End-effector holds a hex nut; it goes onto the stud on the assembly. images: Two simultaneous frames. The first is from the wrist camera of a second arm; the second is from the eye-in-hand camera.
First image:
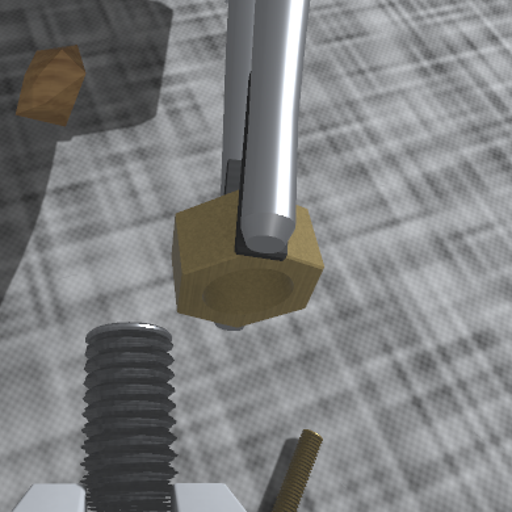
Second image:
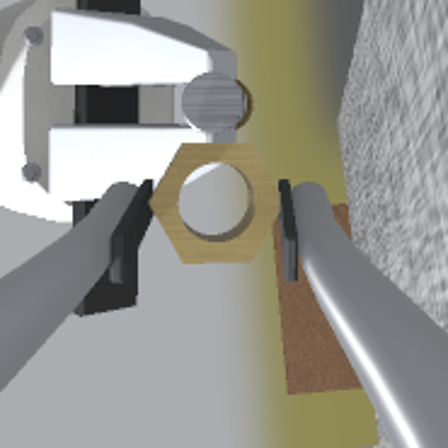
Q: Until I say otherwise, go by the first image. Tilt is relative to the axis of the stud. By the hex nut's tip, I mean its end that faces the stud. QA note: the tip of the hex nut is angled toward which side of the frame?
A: Right
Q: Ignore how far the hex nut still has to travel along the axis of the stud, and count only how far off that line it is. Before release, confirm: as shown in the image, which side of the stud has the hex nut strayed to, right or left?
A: Right
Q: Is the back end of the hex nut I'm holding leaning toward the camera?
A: No.
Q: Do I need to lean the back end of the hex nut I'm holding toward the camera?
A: Yes.
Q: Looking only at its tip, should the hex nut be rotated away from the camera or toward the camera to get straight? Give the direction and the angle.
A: Away from the camera, 8°
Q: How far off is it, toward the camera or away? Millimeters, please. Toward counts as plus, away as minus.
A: -2.4 mm
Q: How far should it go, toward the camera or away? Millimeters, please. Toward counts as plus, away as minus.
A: +2.4 mm
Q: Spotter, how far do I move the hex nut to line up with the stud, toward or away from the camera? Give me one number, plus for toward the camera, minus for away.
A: +2.4 mm
